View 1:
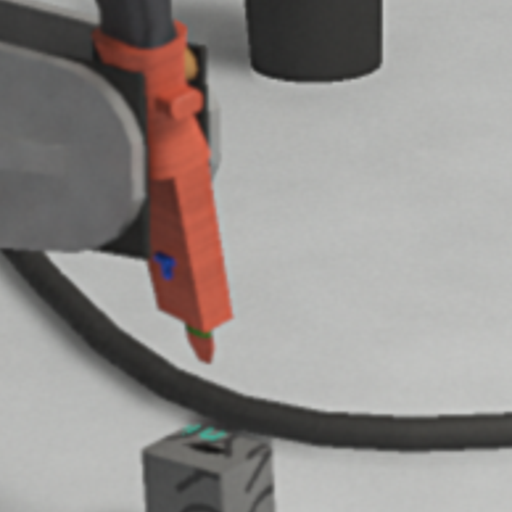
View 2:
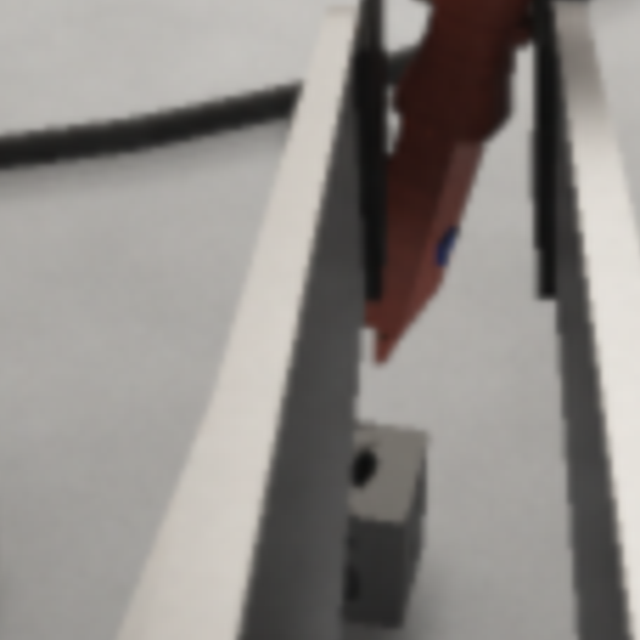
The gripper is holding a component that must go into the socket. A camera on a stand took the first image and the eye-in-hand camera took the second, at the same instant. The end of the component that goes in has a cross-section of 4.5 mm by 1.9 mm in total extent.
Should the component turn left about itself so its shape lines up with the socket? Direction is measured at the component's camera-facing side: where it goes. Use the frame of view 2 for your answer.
No
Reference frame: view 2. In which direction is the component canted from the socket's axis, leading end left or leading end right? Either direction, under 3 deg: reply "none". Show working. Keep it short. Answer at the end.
Leading end at (382, 358)
30 mm back along its center line: (466, 57)
If it were straight, that would be at (390, 42)
The difference has a component of 75.9 px right
At about 13.54 px/mm, that's 75.9 / 13.54 = 5.6 mm
Its upper end leans asin(5.6 / 30) = 11° that way, so its leading end points left
Answer: Left
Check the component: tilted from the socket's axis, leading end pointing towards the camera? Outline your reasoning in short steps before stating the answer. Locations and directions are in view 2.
If it were straight, the component would be seen about 51° from end-on
It's seen about 50° from end-on
Its upper end leans 51 - 50 = 1° towards the camera, so its leading end points away from the camera
Answer: No
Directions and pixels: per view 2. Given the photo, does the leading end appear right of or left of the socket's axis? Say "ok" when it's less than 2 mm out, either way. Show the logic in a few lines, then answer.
Leading end at (382, 358), socket at (362, 467)
Gap along the axis ≈ 11.5 mm
Pushed straight in, it lands at (379, 458)
Its miss has a component of 17.1 px right
Scale that way ≈ 11.65 px/mm
Offset = 17.1 / 11.65 = 1.5 mm
Answer: ok
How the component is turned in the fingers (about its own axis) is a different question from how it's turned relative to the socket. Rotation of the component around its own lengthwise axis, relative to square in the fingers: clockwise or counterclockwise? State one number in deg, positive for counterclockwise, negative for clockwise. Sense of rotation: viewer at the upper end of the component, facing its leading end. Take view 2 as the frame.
-22
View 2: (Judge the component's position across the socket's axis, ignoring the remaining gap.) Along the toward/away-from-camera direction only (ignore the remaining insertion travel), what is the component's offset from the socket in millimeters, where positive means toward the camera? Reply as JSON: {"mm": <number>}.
{"mm": -1.3}
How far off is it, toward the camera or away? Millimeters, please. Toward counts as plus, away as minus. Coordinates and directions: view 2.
-1.3 mm
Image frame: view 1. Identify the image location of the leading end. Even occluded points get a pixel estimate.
(204, 360)
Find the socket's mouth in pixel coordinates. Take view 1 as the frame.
(206, 448)
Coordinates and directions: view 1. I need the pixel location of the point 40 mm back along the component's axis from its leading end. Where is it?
(139, 35)
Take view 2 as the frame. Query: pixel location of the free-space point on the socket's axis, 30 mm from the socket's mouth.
(367, 182)
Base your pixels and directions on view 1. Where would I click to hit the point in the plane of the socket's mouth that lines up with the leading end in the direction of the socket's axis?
(210, 454)
